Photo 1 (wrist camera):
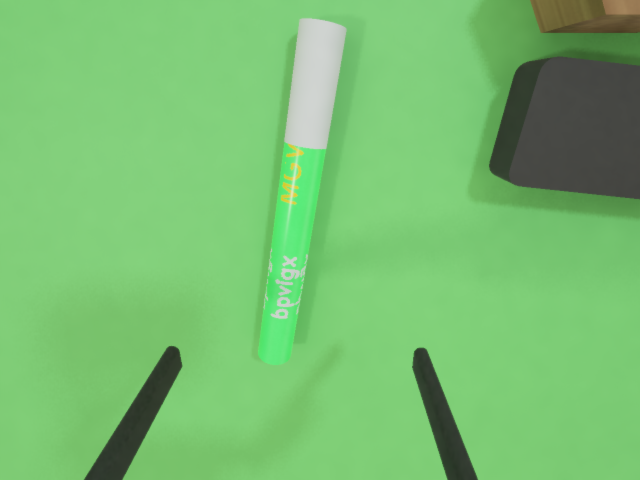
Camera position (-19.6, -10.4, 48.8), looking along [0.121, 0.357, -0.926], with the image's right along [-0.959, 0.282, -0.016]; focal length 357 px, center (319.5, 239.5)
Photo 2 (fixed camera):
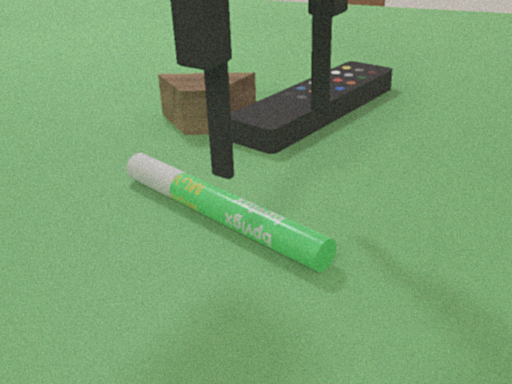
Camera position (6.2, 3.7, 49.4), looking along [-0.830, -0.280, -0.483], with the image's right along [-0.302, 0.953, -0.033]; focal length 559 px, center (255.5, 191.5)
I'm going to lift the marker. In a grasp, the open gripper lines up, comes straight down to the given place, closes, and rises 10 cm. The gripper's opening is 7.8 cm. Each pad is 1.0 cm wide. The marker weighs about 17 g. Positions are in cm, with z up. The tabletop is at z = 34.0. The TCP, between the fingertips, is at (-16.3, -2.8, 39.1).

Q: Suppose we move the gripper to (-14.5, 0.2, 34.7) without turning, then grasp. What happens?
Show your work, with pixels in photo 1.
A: Open fingertips: (206, 349) and (366, 351)
Their height above the table: 0.7 cm
Way in: clear.
The fingers overlap it by 0.9 cm from their tips.
Width at the pads: 1.5 cm
Once gripped, the pads press on it head-on.
Weight: about 17 g
Center of mass: (294, 217), 6.8 cm horizontally from the middle of where it's gripped
The pads can hold that.
Answer: It's held firmly, and lifts cleanly.

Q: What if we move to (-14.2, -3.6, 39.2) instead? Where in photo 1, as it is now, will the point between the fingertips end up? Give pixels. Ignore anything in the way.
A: (228, 356)

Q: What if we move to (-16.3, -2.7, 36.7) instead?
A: (301, 318)

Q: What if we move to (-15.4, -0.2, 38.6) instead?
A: (294, 405)

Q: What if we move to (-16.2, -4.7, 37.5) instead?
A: (279, 288)
